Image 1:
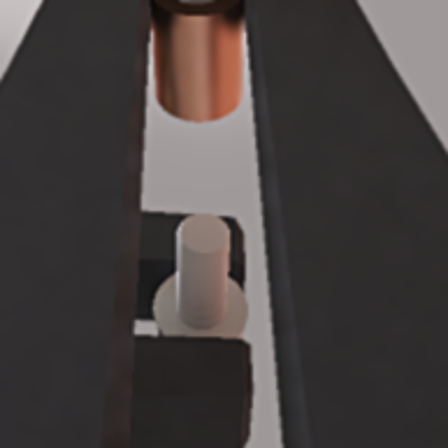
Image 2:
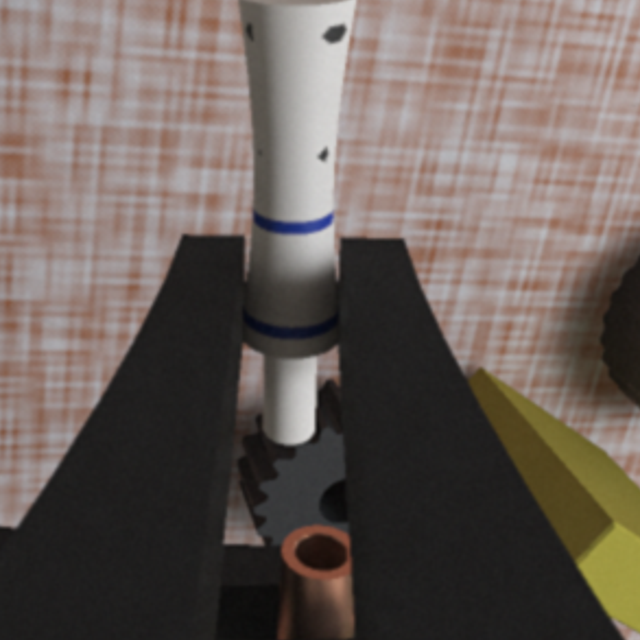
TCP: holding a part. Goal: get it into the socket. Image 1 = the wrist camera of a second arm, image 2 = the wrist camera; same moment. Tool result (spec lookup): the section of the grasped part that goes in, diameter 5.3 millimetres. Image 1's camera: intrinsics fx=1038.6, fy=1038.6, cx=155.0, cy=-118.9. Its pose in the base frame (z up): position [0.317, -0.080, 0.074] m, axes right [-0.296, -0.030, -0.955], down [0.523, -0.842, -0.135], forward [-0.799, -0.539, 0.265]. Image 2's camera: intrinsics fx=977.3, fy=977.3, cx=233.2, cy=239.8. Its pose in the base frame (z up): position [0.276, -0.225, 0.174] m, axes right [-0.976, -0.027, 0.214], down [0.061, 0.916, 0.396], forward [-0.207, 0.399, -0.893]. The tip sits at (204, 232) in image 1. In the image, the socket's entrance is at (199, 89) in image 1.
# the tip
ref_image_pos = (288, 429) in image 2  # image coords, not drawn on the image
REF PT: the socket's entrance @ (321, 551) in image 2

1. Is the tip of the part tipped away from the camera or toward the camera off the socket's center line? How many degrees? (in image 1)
Away, 2°
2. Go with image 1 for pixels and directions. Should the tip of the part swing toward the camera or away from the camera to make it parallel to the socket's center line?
Toward
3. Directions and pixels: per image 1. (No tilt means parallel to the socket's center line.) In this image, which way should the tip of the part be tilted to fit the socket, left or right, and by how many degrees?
Left, 2 degrees
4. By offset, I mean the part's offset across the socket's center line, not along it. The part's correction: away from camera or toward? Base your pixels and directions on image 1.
Away from the camera.
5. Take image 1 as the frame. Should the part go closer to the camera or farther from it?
Farther
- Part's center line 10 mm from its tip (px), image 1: (201, 297)
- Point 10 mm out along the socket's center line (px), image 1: (200, 162)
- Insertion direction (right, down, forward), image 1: [-0.04, -0.84, -0.54]
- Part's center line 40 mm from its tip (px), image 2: (295, 48)
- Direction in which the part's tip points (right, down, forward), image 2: [0.01, 0.90, 0.43]
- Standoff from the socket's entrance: 15.4 mm
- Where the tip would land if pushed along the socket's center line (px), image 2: (282, 547)
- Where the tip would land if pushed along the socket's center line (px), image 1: (202, 122)
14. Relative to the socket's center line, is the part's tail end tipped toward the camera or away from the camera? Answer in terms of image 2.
Toward
